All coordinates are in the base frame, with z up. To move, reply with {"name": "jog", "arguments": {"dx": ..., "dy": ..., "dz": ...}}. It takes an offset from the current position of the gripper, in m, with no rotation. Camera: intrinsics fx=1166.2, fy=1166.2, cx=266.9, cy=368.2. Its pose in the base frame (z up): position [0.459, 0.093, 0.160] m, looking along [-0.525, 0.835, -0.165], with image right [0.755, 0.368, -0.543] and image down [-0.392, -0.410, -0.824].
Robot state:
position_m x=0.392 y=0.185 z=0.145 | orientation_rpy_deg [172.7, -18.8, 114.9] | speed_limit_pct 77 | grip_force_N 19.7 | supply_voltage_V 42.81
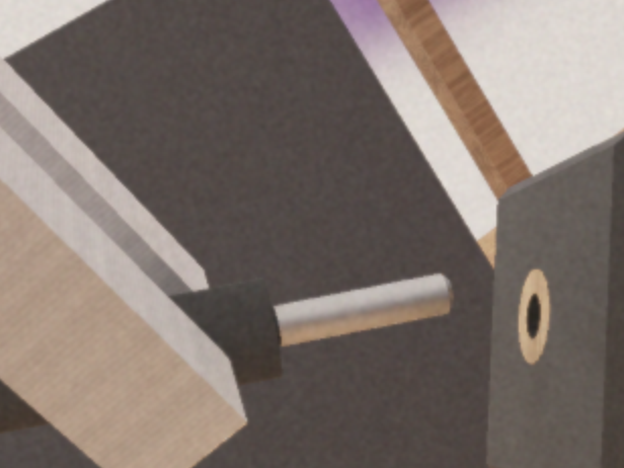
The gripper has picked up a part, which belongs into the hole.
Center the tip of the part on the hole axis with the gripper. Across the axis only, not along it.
{"name": "jog", "arguments": {"dx": 0.001, "dy": -0.003, "dz": -0.001}}
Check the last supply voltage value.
42.81 V
